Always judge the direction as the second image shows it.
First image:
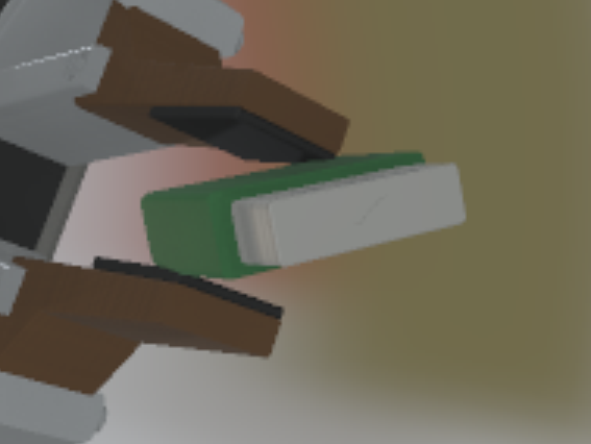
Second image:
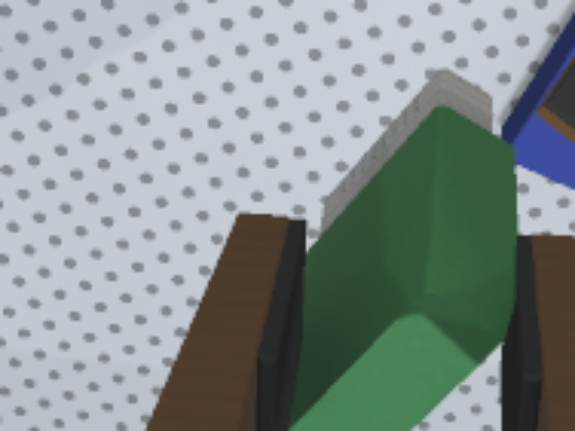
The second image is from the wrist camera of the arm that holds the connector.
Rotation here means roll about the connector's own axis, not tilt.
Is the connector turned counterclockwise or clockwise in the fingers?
clockwise
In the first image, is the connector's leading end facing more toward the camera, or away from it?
toward
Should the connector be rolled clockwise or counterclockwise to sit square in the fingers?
counterclockwise
